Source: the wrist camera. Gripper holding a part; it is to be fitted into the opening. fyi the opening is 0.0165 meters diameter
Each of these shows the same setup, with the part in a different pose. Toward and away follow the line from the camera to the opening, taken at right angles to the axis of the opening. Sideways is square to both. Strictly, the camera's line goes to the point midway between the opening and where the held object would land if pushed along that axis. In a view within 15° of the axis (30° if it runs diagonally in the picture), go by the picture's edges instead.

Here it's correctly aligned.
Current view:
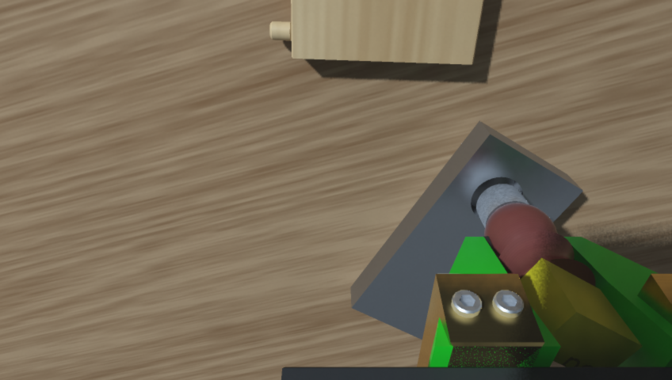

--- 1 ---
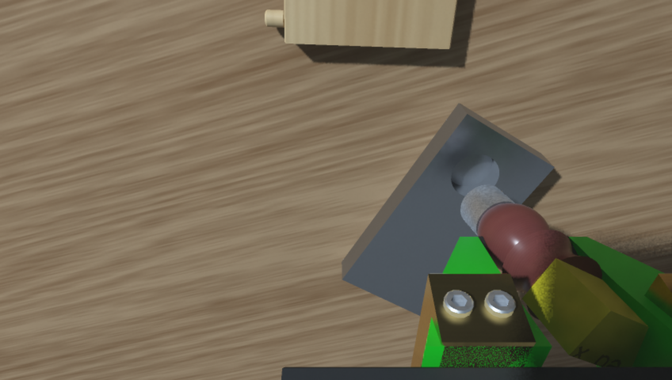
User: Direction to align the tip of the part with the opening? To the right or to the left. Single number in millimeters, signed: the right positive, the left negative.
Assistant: +2.8
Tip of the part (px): (481, 204)
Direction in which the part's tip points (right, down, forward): [-0.20, -0.46, 0.87]

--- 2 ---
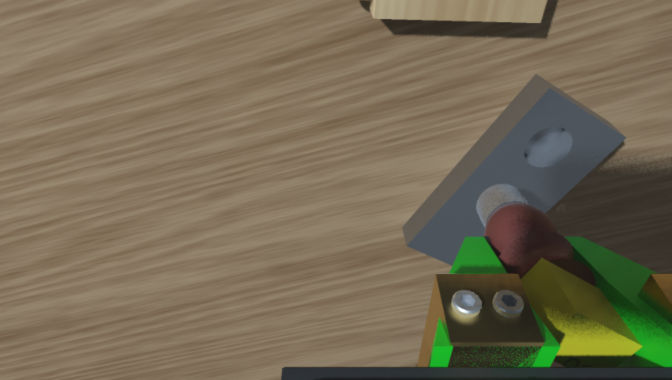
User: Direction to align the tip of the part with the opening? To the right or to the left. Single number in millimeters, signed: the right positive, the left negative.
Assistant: +22.3
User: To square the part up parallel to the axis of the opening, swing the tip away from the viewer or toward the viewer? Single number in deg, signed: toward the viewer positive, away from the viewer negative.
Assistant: +8
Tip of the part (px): (498, 203)
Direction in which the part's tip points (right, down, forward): [0.00, -0.48, 0.88]

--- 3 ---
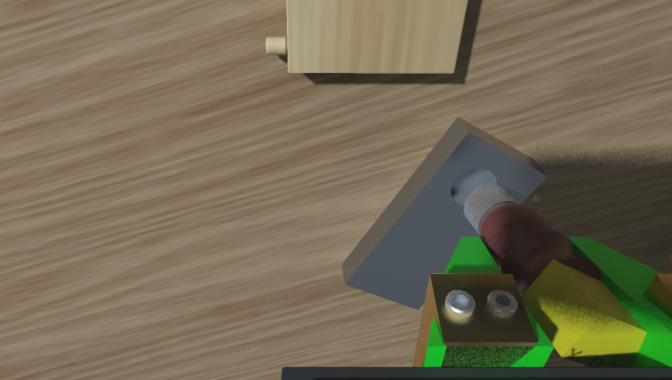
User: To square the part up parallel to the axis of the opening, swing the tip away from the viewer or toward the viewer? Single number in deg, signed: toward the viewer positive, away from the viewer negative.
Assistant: +4
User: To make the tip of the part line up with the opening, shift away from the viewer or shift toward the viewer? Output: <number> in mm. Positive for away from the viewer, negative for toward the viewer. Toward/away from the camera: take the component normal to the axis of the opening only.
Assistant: +8.5
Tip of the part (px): (484, 203)
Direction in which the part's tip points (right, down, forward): [-0.16, -0.47, 0.87]

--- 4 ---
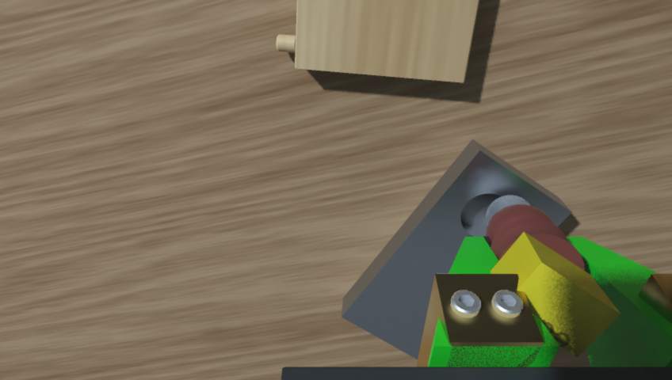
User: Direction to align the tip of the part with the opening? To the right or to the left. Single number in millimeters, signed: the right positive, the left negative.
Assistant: -6.2
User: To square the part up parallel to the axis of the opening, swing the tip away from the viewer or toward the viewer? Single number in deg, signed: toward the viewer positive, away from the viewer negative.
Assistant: +11
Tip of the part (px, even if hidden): (509, 216)
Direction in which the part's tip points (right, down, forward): [0.18, -0.26, 0.95]

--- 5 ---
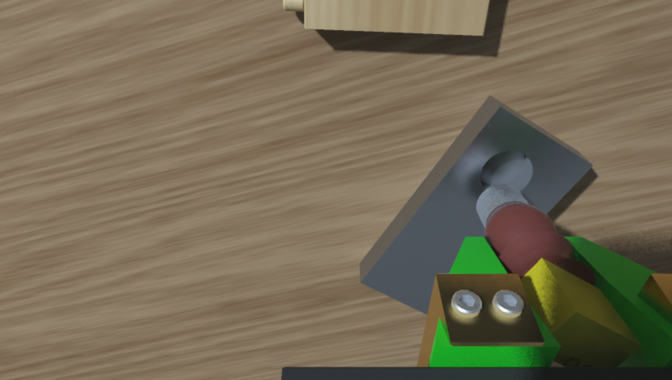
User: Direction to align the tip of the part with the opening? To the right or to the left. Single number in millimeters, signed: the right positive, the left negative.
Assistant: +6.5
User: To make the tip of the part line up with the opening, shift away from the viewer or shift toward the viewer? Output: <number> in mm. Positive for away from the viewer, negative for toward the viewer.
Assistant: -3.8
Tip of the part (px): (498, 203)
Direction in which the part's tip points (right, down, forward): [0.00, -0.48, 0.88]
